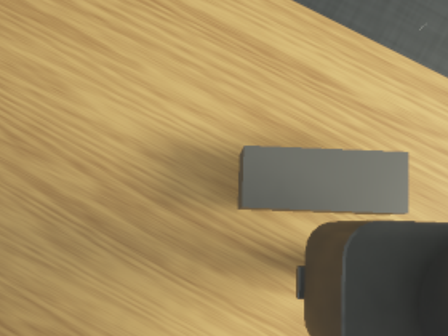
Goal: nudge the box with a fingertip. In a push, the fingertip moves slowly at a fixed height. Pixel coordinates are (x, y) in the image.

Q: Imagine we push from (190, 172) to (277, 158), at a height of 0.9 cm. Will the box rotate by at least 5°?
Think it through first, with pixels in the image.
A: In the image, it goes mostly right.
The center of mass is at (318, 182). Projected to the push's height, it's at (314, 183).
The push's line passes above the center of mass.
Pushing right, above the center of mass, turns it clockwise.
Answer: Yes.
